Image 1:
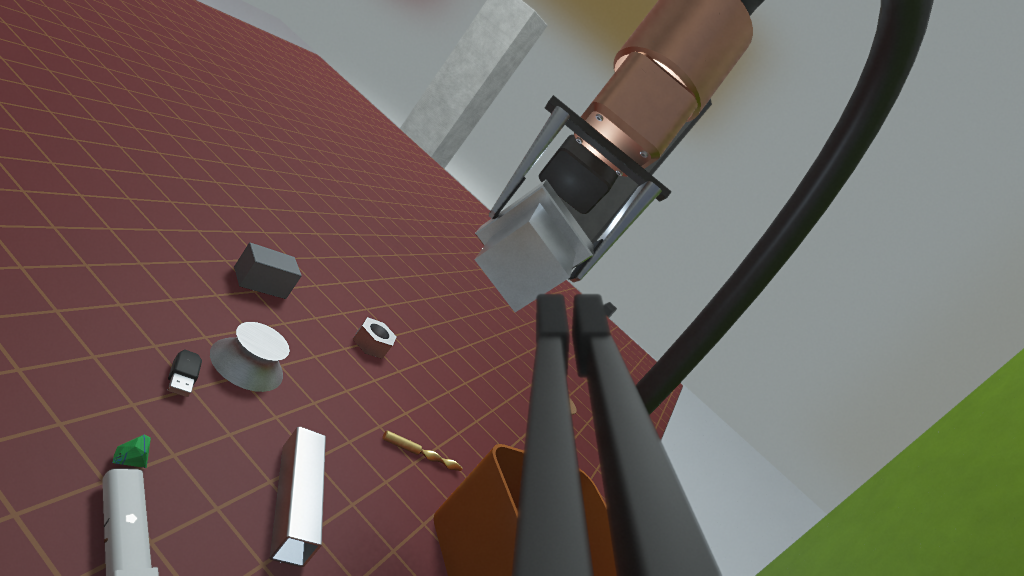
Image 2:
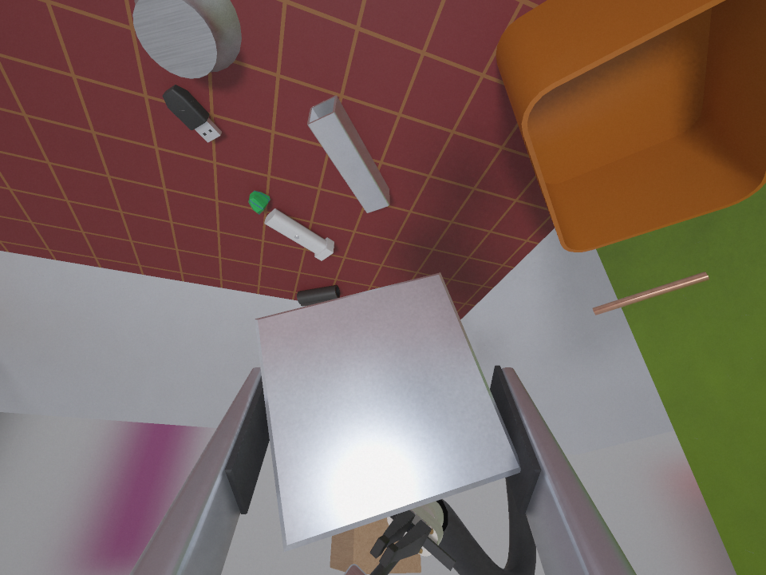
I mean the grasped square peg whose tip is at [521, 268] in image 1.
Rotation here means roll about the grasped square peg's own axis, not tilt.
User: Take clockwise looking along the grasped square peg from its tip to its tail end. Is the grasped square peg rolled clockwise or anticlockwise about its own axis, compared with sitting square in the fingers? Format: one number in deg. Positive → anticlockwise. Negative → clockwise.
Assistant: -16

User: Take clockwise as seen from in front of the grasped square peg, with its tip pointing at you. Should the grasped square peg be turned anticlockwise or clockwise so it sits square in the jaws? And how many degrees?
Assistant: 16 deg anticlockwise

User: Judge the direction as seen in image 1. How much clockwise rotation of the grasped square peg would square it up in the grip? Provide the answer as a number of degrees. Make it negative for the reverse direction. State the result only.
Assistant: -16

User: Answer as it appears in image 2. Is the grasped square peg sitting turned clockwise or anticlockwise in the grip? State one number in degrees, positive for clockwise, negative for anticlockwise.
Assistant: -16
